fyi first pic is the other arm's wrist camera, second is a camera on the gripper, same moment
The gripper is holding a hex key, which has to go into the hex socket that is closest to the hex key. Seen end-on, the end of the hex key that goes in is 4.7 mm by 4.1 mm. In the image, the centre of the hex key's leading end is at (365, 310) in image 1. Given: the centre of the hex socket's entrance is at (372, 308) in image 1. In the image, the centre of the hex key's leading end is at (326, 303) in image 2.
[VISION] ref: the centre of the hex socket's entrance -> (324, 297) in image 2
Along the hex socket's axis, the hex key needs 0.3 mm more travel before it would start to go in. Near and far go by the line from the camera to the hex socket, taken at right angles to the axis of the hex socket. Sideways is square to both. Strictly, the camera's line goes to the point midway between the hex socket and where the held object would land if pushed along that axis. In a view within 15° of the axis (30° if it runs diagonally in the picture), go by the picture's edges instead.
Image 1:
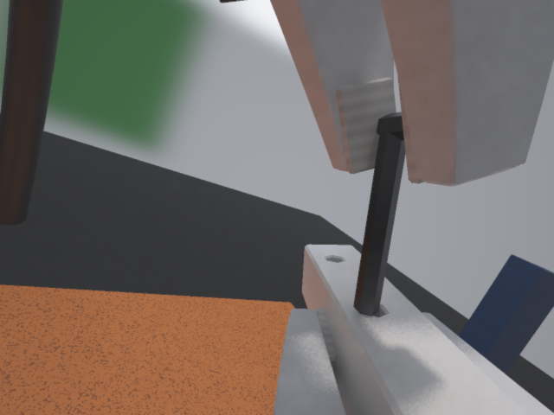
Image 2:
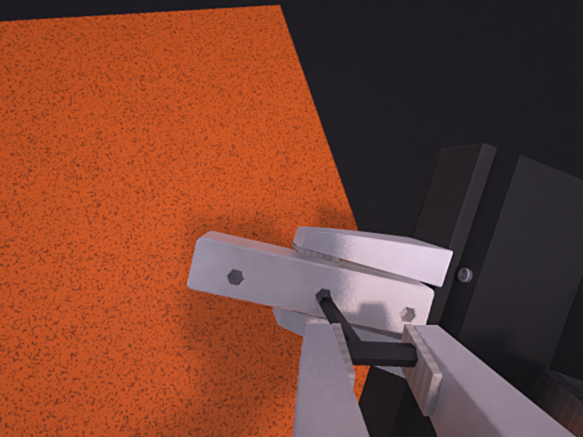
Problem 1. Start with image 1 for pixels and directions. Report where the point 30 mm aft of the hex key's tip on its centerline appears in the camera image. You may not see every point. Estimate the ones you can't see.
(391, 152)

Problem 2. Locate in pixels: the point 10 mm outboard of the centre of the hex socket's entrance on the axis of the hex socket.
(377, 260)

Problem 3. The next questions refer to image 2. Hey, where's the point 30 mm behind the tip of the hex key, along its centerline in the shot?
(351, 344)

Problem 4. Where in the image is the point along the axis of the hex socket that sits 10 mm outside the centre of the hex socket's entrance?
(329, 308)

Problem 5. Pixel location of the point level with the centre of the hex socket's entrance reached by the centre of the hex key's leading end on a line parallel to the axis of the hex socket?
(326, 303)

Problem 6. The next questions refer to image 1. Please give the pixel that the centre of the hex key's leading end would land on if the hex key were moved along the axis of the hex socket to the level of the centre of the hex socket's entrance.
(365, 311)

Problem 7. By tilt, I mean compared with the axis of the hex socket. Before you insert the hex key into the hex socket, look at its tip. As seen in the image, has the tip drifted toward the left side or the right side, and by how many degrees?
The left side, 3 degrees

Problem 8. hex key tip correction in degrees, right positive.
3

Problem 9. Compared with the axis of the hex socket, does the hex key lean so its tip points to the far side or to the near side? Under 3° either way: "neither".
neither

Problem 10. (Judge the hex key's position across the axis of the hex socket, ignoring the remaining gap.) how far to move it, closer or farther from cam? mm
farther, 1.7 mm

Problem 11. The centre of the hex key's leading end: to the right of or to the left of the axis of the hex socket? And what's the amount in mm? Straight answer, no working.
Left, 1.2 mm
